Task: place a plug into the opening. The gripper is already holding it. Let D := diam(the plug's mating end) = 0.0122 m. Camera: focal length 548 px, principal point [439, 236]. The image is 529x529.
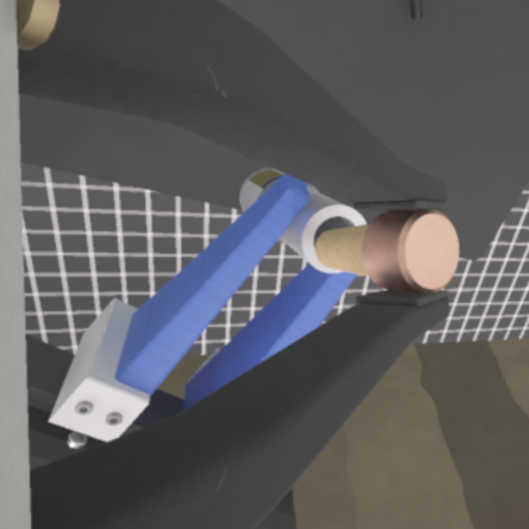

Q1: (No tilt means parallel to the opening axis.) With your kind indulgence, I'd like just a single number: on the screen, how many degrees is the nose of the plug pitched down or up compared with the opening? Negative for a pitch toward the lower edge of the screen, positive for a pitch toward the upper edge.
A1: -10°
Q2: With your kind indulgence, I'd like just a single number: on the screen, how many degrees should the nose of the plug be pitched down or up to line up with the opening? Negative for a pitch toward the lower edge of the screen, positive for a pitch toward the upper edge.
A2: +10°
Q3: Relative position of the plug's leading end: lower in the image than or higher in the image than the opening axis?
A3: higher
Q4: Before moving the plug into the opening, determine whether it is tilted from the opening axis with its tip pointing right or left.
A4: left
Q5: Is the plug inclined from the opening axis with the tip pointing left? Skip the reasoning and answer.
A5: yes
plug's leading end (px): [331, 249]
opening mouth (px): [336, 239]
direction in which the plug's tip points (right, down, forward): [-0.70, 0.01, 0.71]
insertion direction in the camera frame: [-0.50, -0.21, 0.84]
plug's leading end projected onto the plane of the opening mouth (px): [316, 238]
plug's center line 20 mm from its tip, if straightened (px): [362, 270]
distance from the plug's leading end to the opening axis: 5.7 mm
